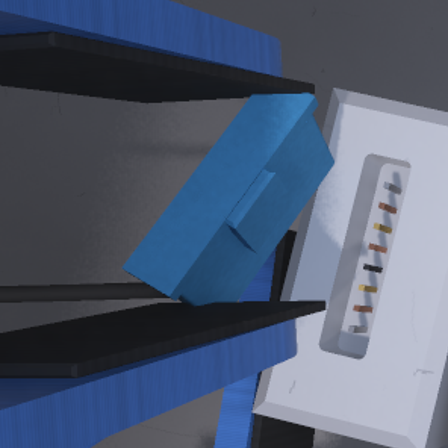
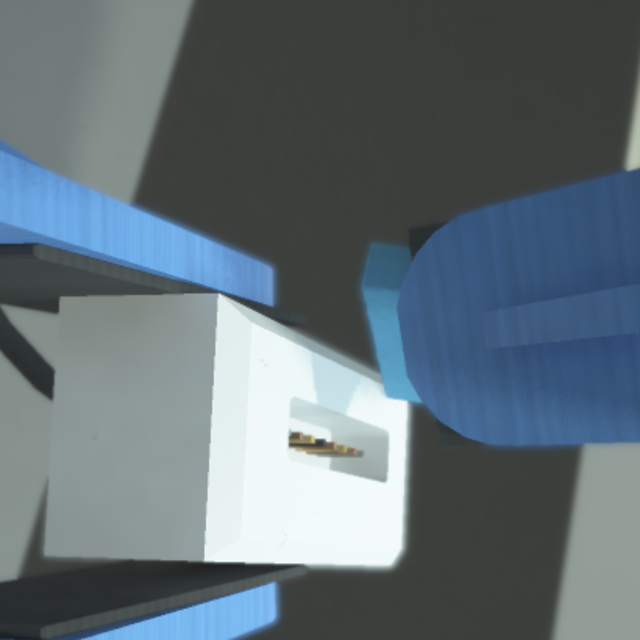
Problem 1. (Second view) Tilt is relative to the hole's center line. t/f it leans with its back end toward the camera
false
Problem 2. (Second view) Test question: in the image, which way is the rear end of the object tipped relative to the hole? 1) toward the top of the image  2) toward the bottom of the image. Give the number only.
2
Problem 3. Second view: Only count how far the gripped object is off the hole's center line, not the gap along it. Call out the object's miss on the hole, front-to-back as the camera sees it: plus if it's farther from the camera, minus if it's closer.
+2.1 mm
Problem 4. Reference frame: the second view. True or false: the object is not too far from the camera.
False
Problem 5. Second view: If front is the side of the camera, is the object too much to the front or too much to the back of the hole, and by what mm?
Too much to the back, 2.1 mm.
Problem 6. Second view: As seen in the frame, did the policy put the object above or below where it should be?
Above
